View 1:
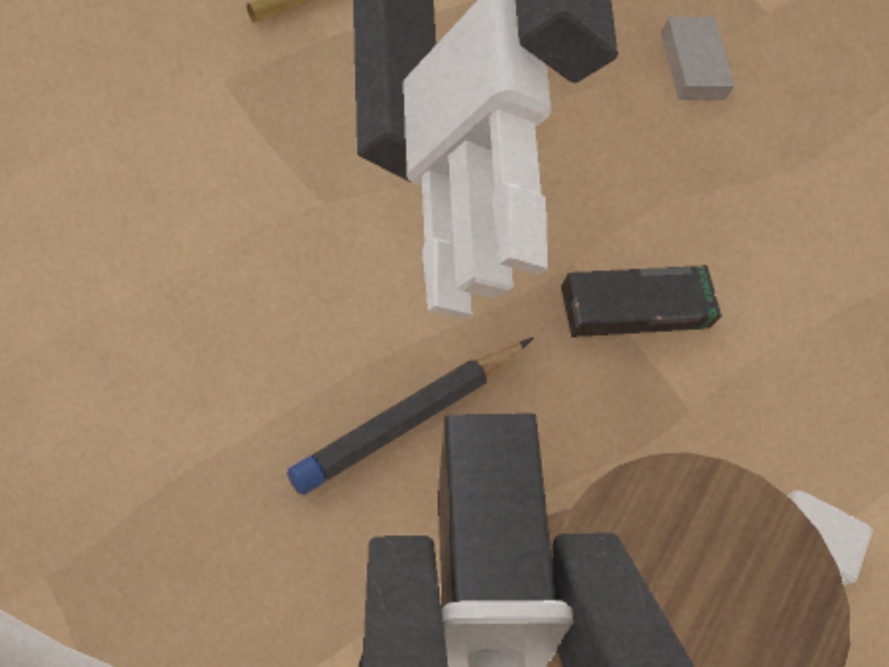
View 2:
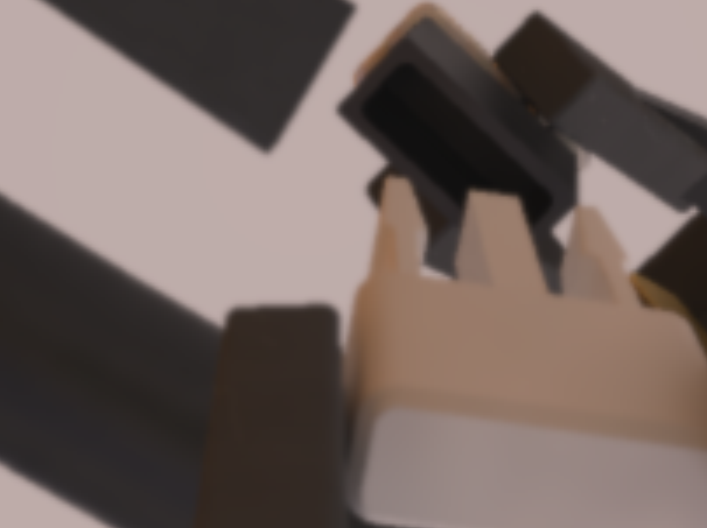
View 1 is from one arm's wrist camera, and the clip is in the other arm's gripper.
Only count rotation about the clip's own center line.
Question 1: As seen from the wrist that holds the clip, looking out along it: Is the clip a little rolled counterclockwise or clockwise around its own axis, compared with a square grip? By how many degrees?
11° clockwise
